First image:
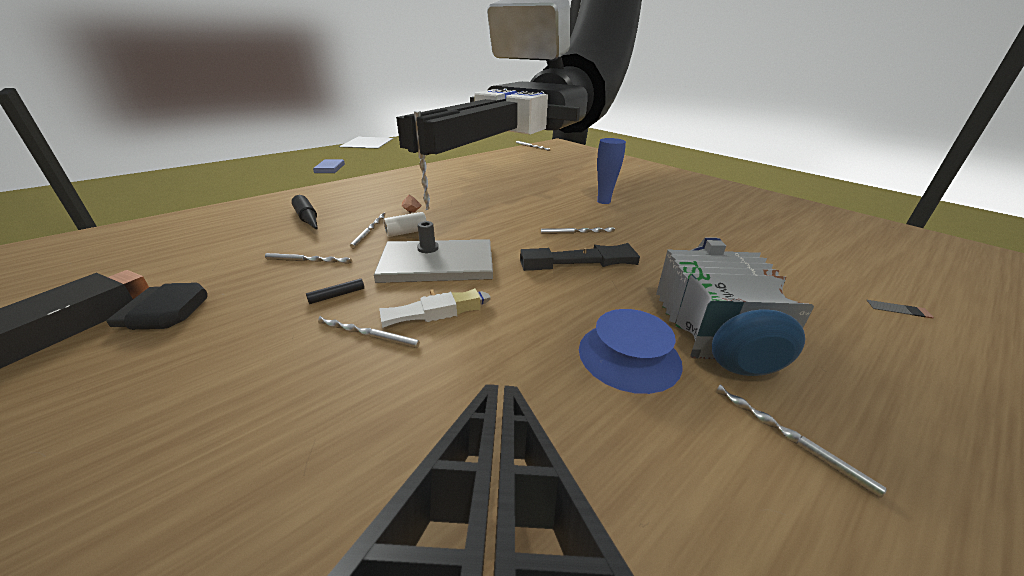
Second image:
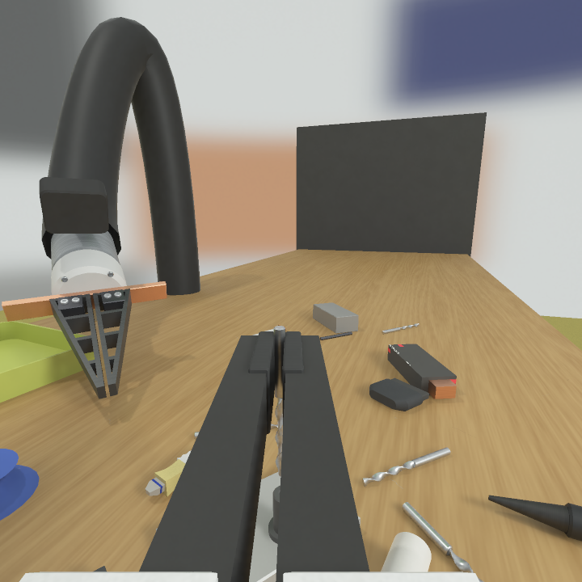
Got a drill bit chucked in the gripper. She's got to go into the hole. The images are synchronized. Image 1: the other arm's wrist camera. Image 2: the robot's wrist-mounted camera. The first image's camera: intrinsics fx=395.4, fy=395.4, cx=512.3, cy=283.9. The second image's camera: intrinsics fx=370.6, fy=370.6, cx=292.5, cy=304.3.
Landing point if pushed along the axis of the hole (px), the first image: x=429, y=223
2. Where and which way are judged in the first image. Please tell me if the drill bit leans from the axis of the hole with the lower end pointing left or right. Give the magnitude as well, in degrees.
0°
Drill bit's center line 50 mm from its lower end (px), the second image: x=279, y=353
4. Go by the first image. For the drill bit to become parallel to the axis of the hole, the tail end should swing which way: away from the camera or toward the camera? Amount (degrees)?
0°
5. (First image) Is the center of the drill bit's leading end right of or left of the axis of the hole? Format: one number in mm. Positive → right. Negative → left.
2.4
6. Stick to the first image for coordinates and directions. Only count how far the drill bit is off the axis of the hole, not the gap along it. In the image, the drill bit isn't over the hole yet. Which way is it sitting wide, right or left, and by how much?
Right, 2.4 mm
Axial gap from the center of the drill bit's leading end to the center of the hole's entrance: 10.4 mm
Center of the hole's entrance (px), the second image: x=285, y=492
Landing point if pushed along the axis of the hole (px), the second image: x=281, y=495
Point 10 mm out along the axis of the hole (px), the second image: x=285, y=471
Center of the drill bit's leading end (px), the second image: x=280, y=473
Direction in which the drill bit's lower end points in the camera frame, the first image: [-0.02, 0.85, 0.53]
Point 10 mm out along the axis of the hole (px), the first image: x=423, y=209
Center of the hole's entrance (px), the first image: x=425, y=223
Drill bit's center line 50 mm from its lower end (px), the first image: x=419, y=128
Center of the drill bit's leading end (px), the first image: x=427, y=209
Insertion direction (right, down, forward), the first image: [-0.02, 0.85, 0.53]
